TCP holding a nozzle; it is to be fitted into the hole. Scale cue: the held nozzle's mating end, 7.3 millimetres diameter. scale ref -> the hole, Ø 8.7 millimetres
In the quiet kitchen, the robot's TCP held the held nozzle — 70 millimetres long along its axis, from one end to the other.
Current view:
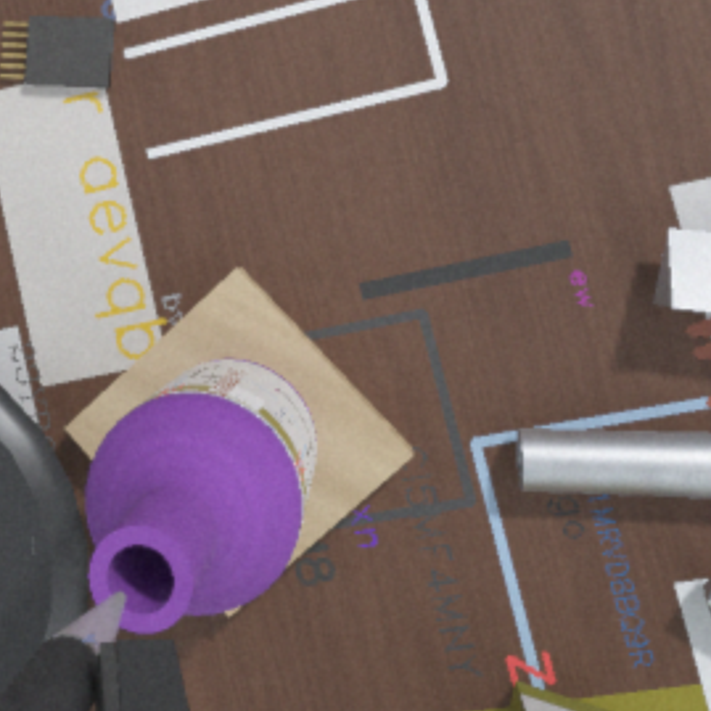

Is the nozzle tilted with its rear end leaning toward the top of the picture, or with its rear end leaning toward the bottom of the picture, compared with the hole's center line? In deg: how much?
0.0°
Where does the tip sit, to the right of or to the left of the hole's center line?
left
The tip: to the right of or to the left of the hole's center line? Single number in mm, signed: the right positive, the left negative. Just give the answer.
-1
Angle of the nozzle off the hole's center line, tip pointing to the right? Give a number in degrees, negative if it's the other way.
0.0
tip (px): [120, 597]
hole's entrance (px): [140, 579]
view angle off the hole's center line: 17.6°
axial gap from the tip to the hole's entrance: 9 mm
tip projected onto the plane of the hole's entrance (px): [132, 579]
